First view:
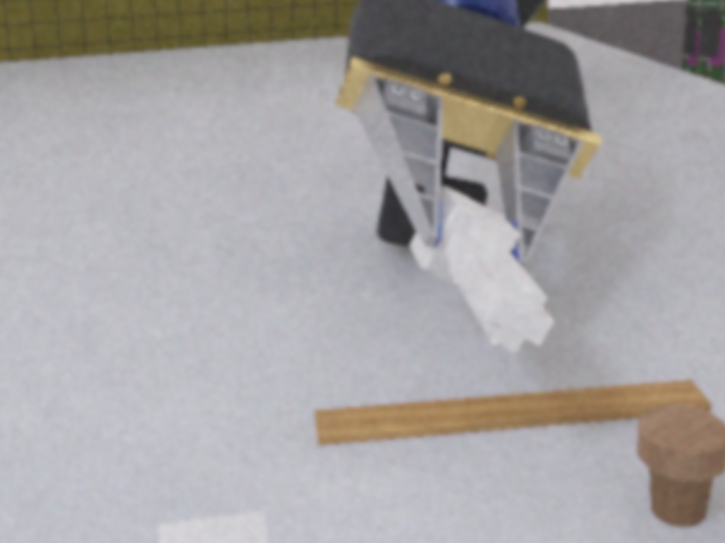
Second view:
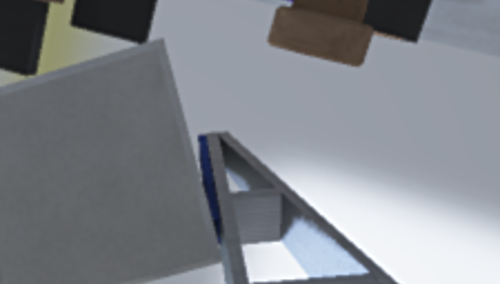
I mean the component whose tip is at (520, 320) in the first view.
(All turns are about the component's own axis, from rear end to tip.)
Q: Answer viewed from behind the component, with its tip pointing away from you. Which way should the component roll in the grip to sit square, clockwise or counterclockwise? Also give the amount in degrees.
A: Clockwise, 10°
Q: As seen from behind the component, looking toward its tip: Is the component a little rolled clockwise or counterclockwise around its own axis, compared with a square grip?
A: Counterclockwise
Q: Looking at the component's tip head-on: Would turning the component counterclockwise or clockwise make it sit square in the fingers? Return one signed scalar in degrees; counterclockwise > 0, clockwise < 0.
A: +10
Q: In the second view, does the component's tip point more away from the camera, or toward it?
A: Away
